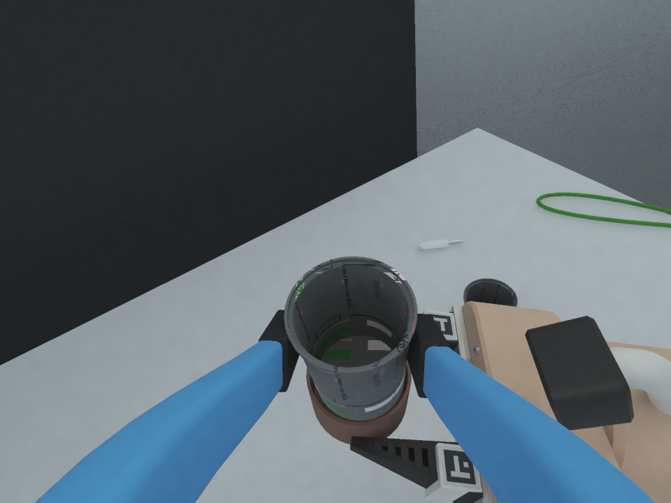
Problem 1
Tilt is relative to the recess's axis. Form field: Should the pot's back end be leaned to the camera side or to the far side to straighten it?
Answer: The back end should be leaned 4° to the far side.
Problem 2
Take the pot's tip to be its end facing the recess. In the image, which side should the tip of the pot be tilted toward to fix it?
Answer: Left
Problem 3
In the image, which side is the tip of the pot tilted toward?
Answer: Right
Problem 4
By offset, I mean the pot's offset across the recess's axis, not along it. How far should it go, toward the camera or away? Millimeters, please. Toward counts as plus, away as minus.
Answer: -4.9 mm
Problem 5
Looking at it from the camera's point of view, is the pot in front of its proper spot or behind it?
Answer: front
